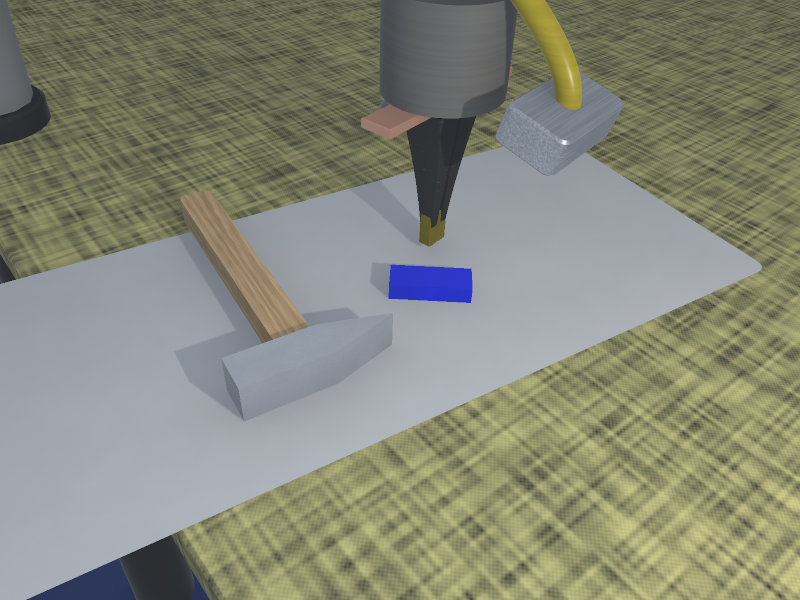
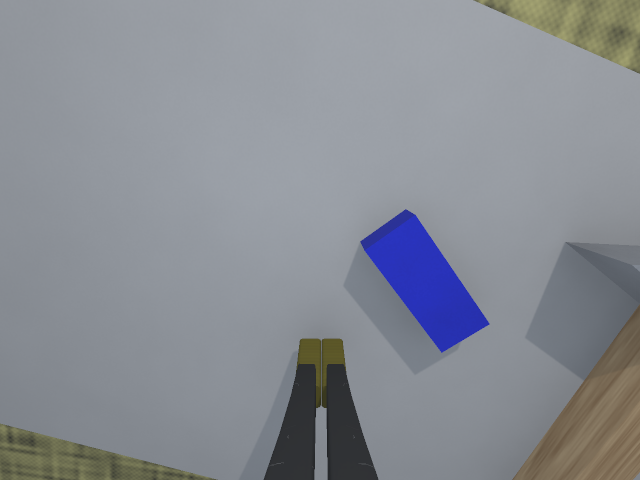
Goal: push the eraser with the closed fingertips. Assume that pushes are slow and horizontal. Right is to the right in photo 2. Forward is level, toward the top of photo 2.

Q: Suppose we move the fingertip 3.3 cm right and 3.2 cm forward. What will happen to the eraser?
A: It slides, and turns clockwise by about 30° (seen from above).

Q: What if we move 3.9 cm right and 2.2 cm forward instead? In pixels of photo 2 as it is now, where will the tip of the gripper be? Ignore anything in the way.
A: (421, 300)
